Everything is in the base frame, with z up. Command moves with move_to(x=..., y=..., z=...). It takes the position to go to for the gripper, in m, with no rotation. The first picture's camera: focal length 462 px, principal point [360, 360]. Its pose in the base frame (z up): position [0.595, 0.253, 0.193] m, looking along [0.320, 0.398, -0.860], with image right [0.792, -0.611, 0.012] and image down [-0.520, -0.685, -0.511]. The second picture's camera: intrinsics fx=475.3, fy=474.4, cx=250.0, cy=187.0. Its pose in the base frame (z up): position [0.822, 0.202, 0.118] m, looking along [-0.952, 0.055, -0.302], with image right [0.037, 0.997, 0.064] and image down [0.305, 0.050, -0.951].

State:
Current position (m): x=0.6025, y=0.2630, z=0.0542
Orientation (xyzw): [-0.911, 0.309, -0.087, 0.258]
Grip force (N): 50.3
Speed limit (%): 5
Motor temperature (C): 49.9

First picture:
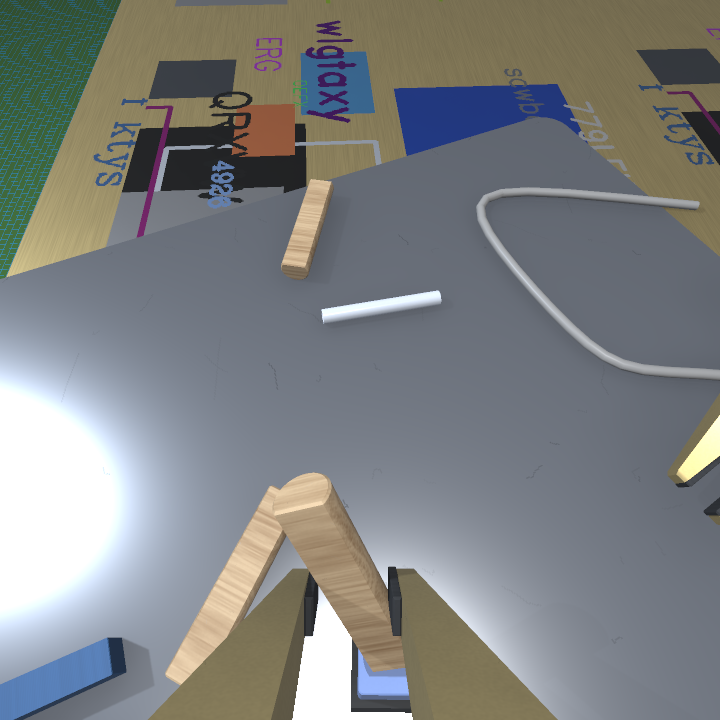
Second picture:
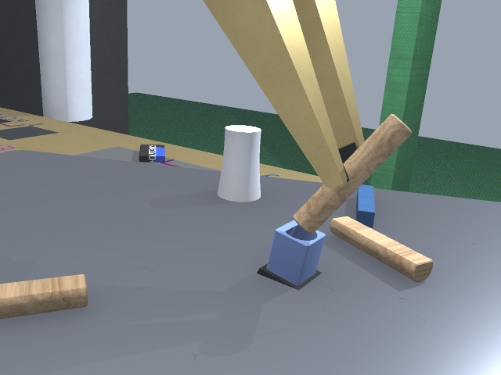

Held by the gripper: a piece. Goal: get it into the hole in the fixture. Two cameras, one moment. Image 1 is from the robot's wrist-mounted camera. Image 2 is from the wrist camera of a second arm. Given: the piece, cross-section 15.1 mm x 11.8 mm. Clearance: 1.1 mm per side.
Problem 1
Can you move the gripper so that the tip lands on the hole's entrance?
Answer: move_to(x=0.6019, y=0.2631, z=0.0495)
